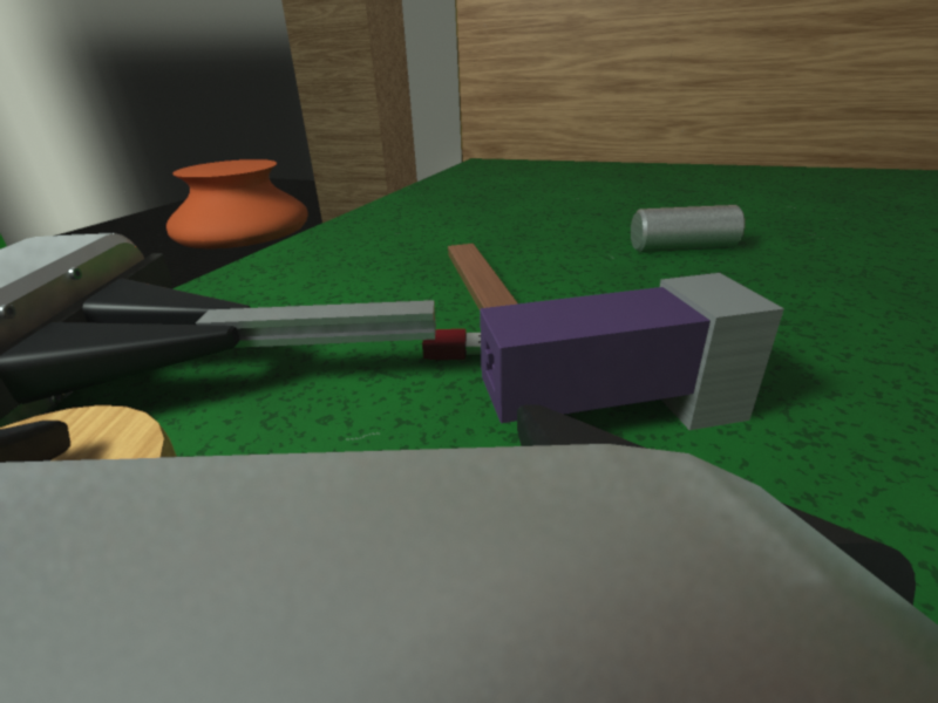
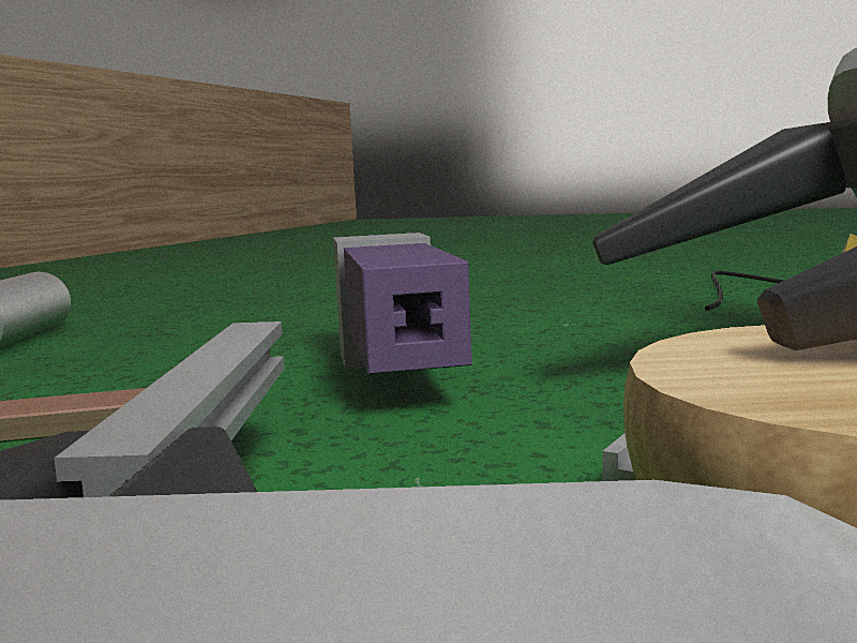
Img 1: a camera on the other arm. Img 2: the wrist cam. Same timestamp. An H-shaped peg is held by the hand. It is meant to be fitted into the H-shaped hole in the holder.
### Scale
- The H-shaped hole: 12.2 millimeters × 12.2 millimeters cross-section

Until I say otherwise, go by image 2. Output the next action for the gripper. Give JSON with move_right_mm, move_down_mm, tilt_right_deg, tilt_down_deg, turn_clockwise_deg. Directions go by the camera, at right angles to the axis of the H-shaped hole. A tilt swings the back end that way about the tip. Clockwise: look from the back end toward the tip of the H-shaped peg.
{"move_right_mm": 39.1, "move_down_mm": -3.2, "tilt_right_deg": 10, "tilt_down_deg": 0, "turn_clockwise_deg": -1}
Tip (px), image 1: (434, 319)
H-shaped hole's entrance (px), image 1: (489, 364)
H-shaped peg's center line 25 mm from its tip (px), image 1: (369, 322)
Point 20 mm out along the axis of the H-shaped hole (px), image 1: (427, 372)
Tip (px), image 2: (258, 346)
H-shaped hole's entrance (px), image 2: (418, 318)
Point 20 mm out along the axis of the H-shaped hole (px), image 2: (432, 332)
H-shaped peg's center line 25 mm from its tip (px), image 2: (232, 372)
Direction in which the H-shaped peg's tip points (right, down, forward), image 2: [0.00, -0.17, 0.98]
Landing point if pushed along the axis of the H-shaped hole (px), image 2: (260, 335)
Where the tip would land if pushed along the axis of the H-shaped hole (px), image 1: (466, 315)
